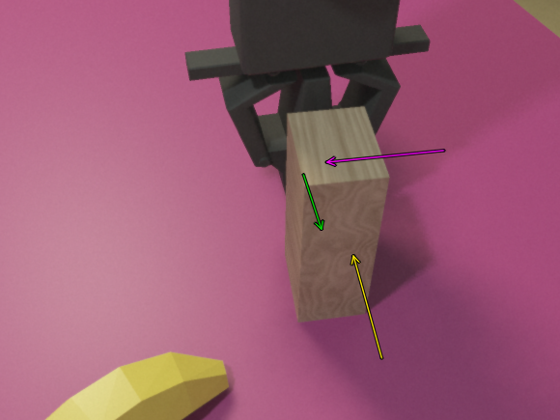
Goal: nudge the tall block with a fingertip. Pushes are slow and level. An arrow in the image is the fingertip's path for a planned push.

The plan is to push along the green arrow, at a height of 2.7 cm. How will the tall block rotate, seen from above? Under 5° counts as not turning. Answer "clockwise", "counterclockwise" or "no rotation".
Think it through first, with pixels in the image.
The push goes from [303, 174] to [321, 229].
In the image, it goes mostly down.
The center of mass is at [329, 221]. Projected to the push's height, it's at [326, 245].
The push's line passes through the center of mass.
Pushing down, through the center of mass, slides it with almost no turn.
Answer: no rotation
